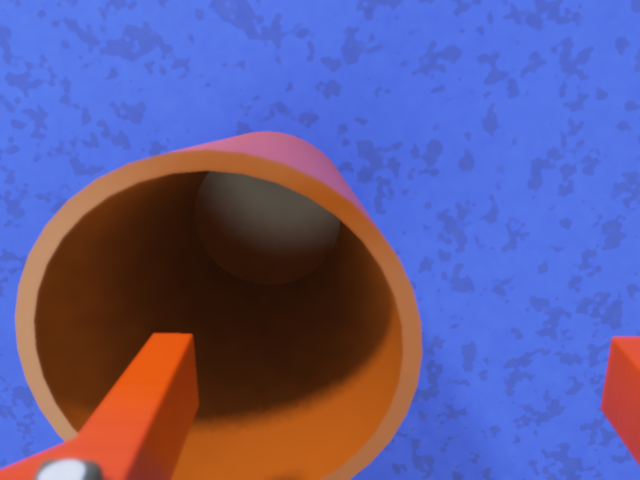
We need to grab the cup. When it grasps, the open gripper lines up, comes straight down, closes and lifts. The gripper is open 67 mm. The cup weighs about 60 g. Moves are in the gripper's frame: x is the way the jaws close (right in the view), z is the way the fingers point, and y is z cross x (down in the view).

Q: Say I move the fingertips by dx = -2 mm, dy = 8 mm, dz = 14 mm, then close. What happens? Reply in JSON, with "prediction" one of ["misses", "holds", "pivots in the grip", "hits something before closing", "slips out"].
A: {"prediction": "holds"}

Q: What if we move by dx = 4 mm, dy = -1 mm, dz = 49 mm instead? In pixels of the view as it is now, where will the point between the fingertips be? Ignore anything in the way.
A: (397, 260)

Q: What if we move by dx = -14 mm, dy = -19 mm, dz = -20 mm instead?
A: (304, 321)

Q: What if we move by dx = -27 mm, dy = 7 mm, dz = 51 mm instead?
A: (268, 286)
